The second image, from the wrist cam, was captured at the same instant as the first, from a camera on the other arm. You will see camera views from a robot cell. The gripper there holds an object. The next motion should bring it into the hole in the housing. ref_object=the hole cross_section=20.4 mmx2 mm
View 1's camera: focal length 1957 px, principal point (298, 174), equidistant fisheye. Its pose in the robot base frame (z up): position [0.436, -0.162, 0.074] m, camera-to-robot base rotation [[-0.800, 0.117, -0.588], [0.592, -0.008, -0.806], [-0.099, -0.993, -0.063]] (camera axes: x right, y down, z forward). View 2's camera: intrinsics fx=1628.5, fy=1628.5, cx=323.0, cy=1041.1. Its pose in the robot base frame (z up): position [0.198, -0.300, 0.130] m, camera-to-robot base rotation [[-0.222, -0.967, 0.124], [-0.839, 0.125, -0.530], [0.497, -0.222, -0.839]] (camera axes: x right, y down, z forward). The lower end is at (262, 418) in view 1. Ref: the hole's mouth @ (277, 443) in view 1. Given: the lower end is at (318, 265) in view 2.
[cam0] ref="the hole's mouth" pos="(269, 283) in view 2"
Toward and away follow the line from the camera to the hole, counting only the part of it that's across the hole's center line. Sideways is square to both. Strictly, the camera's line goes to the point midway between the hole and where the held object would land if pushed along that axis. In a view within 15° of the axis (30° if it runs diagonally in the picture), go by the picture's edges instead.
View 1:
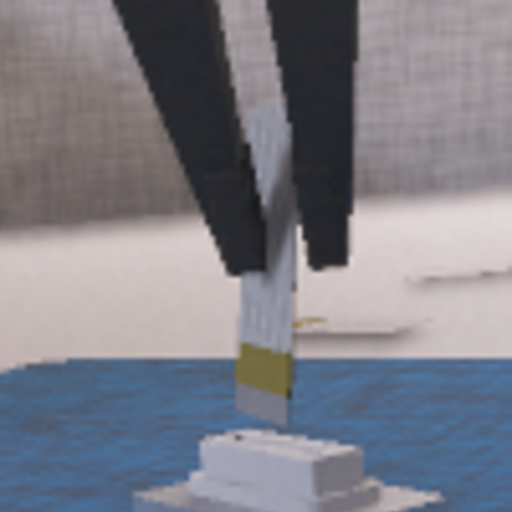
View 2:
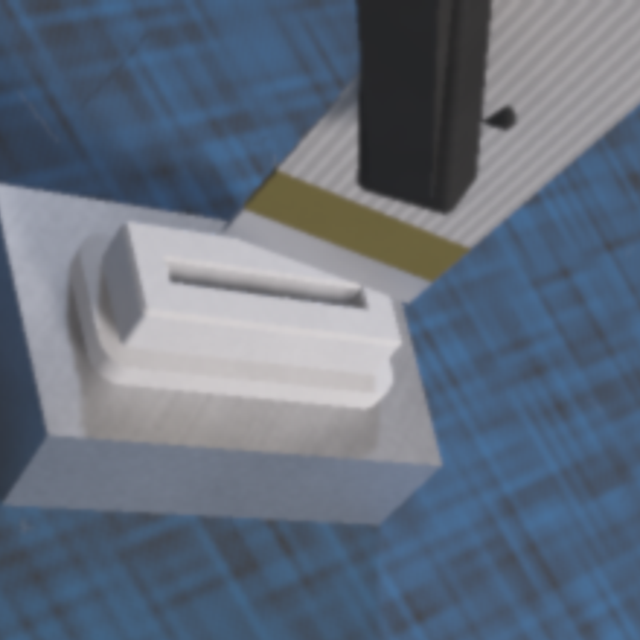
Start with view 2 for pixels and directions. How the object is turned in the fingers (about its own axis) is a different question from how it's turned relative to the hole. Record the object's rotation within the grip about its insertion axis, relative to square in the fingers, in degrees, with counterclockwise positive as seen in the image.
+32°
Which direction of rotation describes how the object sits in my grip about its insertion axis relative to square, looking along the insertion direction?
Counterclockwise
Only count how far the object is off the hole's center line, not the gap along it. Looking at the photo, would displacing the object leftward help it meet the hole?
Yes
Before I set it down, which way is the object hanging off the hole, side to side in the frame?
Right
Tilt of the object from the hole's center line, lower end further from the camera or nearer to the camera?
further
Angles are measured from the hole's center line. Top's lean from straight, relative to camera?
7° toward the camera.
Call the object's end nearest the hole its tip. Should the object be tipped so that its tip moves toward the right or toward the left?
Its tip should move toward the right.
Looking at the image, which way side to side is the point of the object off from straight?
Left
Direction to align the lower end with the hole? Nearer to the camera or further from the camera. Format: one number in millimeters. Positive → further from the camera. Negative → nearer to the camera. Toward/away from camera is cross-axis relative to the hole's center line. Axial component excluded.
-2
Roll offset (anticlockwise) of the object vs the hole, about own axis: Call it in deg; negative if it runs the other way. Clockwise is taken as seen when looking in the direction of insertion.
-13
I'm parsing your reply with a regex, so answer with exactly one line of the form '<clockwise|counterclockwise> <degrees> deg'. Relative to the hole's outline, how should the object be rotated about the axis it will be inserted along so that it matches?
counterclockwise 13 deg
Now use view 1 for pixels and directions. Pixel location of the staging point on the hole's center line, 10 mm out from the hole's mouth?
(270, 373)
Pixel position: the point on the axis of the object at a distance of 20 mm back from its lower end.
(267, 276)
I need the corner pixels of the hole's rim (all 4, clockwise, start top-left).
(230, 437), (242, 435), (328, 450), (315, 453)
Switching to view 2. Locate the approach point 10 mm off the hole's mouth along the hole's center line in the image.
(325, 211)
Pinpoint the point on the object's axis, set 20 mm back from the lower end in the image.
(444, 142)
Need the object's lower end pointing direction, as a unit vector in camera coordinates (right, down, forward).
[-0.50, 0.07, 0.86]
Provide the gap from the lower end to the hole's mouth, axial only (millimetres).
3
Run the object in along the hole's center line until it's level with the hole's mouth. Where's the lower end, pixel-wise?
(300, 288)
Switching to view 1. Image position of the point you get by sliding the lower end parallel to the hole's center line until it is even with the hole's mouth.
(264, 441)
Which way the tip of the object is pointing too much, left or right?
It points too much to the left.
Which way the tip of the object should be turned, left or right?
It should be turned to the right.
